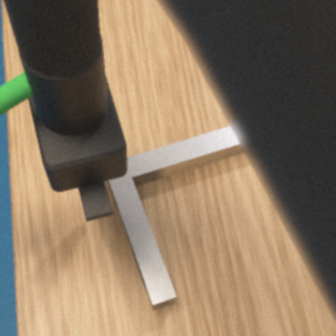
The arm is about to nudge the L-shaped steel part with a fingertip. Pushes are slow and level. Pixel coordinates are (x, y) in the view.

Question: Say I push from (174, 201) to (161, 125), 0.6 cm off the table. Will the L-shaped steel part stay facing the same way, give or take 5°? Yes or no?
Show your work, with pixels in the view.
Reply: In the view, it goes mostly up.
The center of mass is at (171, 188).
The push's line passes through the center of mass.
Pushing up, through the center of mass, slides it with almost no turn.
Answer: Yes
